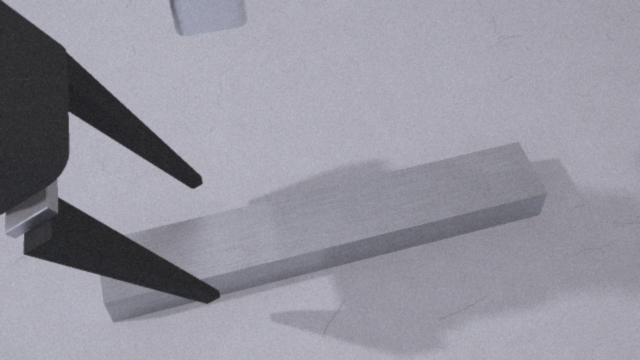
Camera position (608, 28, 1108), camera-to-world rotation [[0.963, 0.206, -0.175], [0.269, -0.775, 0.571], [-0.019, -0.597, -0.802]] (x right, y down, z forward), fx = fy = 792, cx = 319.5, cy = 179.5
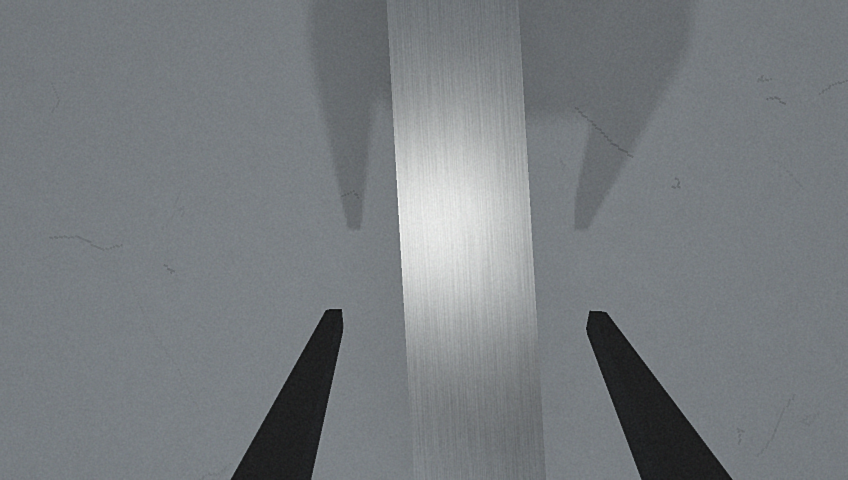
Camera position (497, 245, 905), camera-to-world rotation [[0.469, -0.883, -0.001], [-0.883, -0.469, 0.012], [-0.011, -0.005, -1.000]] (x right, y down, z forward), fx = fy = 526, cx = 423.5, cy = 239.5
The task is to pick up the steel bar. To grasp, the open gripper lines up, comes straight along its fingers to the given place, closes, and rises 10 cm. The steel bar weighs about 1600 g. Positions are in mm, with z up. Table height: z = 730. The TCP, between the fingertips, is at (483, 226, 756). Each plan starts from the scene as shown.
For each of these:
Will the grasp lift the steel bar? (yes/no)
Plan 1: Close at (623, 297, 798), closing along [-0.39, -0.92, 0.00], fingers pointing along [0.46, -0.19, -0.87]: no
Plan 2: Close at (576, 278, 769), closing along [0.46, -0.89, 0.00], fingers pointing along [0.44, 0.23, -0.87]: no
